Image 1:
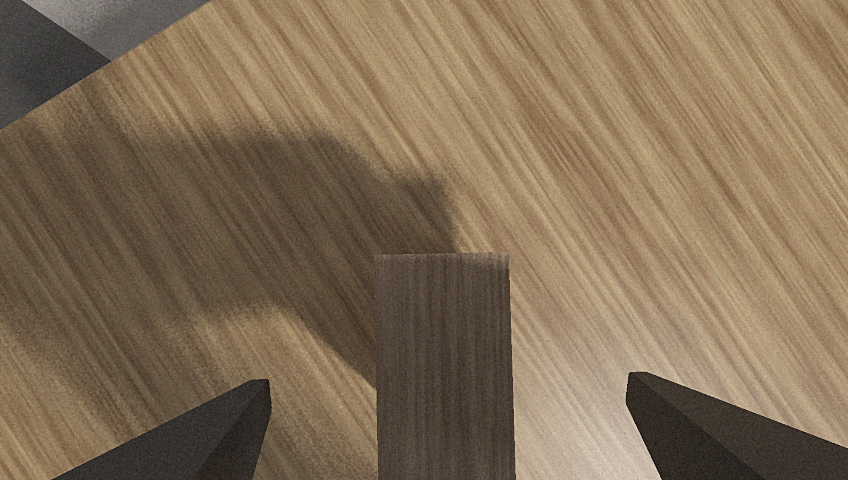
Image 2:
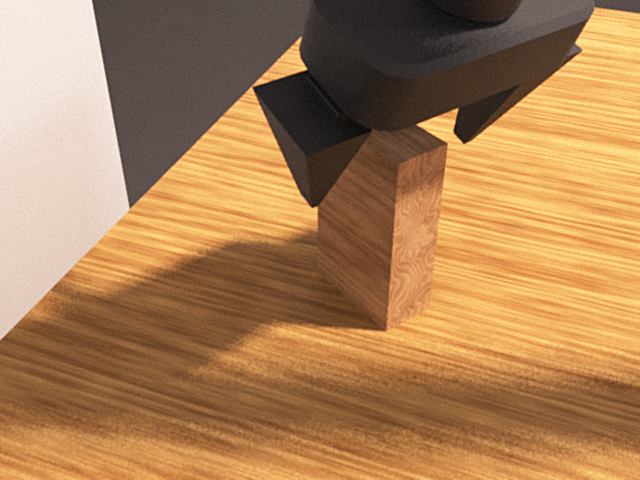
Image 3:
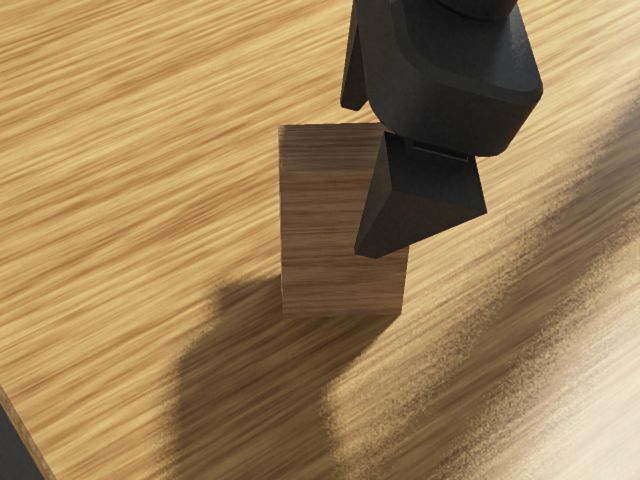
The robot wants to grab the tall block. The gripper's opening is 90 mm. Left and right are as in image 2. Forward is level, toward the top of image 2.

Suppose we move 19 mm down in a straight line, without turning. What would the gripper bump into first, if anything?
Nothing
